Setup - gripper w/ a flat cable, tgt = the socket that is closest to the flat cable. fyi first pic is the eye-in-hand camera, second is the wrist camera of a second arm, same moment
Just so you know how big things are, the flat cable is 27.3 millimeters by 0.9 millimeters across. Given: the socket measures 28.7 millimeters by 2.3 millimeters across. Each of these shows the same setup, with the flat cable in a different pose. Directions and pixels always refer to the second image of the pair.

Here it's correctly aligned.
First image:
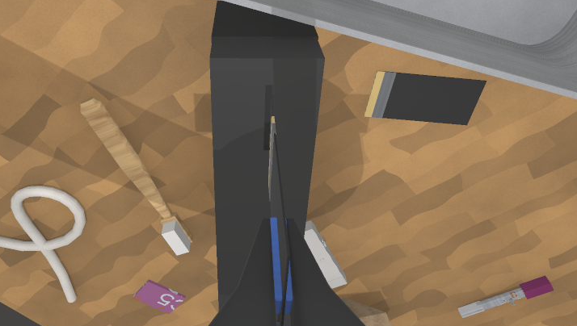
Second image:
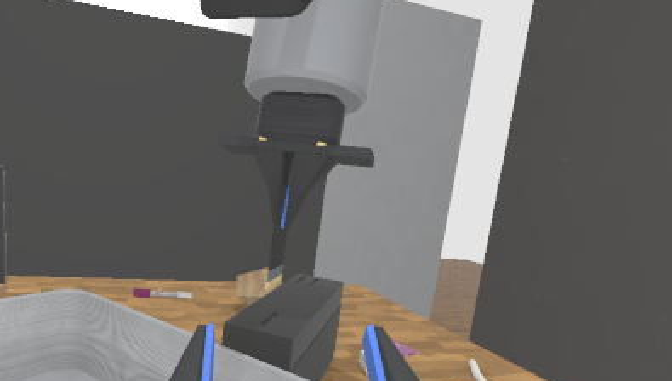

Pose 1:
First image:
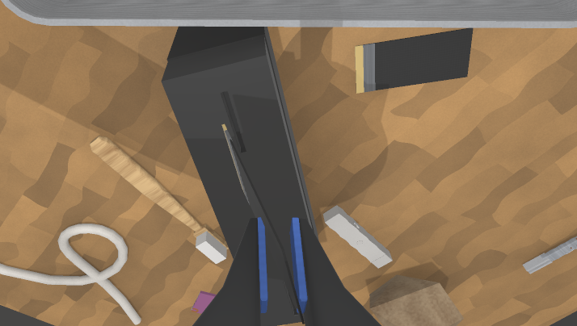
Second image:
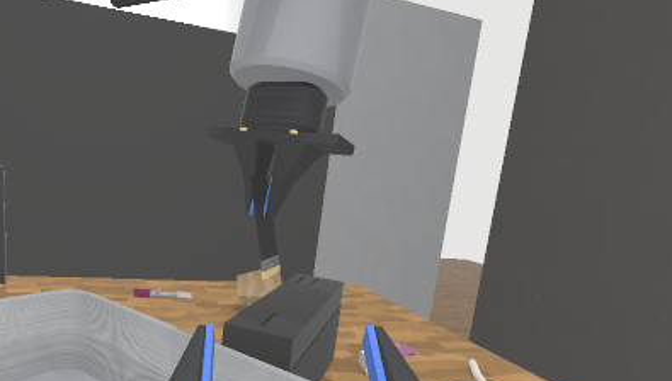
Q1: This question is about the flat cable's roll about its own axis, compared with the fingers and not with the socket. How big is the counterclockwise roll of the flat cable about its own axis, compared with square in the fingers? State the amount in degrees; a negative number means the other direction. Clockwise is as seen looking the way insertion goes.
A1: 15
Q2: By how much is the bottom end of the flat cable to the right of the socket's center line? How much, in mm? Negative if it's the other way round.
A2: -2
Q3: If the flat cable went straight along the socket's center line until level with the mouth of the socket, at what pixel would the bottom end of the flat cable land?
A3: (266,319)
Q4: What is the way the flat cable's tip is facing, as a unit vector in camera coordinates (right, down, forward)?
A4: [0.13, 0.99, 0.05]

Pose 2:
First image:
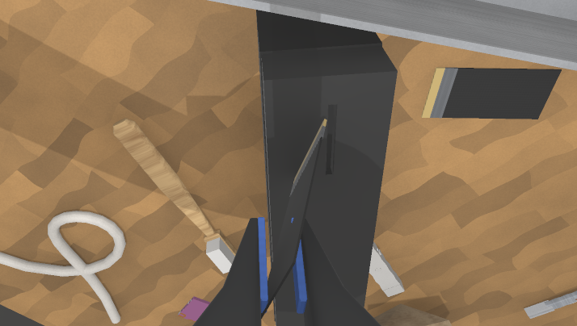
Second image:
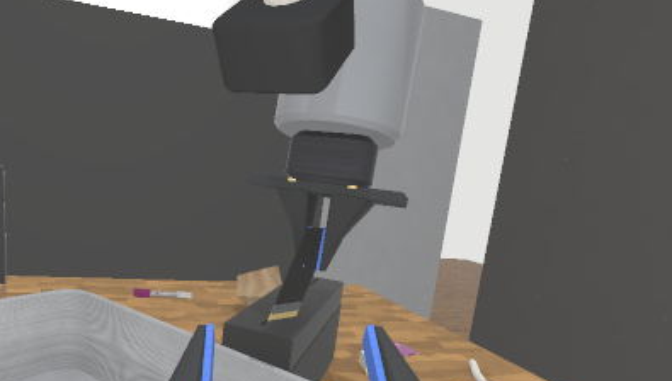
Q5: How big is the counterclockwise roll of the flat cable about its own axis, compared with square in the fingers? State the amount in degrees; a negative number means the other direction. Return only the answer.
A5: -16
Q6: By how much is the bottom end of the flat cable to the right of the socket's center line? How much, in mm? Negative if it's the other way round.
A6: 7
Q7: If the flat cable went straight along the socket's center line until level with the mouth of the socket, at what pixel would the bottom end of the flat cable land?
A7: (282,319)
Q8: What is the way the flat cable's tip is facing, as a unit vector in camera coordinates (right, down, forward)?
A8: [-0.34, 0.90, 0.26]
